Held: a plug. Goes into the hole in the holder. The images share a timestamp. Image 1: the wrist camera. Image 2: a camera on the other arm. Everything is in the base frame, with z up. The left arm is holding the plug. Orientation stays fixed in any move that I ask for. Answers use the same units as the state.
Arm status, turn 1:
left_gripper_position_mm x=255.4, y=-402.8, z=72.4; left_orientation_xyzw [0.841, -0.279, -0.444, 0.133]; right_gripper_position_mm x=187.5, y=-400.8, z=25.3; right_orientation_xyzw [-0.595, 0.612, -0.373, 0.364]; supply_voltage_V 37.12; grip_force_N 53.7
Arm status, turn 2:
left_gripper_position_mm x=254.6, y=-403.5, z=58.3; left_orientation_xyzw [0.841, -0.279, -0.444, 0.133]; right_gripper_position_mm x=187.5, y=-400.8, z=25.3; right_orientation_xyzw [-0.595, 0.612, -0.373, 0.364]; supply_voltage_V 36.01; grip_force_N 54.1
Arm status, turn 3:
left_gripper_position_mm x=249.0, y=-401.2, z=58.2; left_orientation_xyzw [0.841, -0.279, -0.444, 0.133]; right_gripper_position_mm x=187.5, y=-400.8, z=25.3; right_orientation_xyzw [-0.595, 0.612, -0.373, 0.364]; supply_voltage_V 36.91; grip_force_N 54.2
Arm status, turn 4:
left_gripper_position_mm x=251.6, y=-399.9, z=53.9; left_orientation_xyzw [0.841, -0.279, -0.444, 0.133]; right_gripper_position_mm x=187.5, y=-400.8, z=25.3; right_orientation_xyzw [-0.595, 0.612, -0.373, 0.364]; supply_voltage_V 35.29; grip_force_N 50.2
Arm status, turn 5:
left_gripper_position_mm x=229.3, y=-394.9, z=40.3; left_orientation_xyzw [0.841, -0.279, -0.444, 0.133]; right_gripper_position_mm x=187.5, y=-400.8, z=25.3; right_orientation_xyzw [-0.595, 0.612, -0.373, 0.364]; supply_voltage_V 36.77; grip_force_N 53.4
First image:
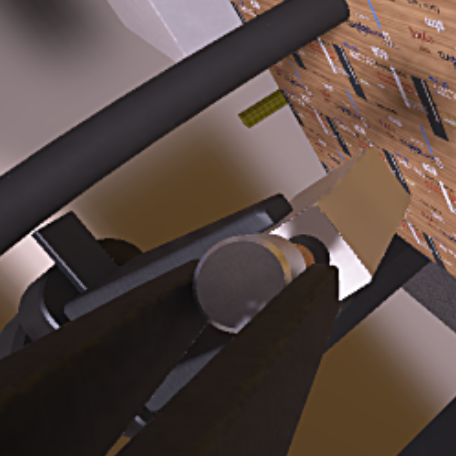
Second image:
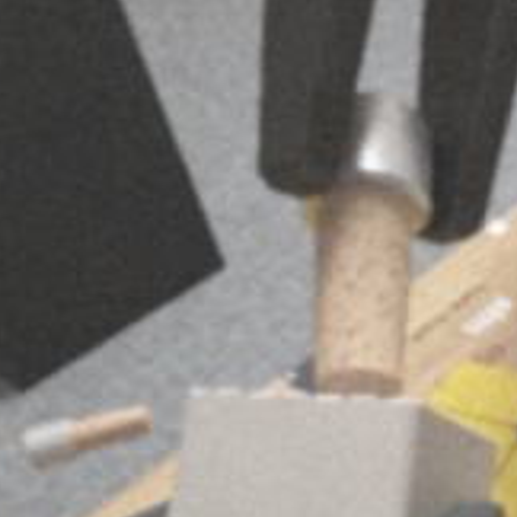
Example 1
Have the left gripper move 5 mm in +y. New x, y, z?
x=229.3, y=-389.9, z=40.3
